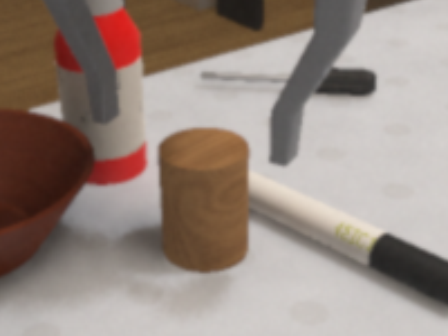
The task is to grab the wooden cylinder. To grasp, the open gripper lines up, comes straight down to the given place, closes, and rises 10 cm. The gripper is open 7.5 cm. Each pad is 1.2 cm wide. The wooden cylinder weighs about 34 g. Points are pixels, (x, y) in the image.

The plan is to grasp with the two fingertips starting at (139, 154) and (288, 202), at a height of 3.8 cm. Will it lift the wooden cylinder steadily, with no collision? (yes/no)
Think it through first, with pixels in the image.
Way in: clear.
The fingers overlap it by 1.3 cm from their tips.
Width at the pads: 3.7 cm
Once gripped, the pads press on it head-on.
Weight: about 34 g
Center of mass: (204, 199), 0.1 cm horizontally from the middle of where it's gripped
The pads can hold that.
Answer: yes
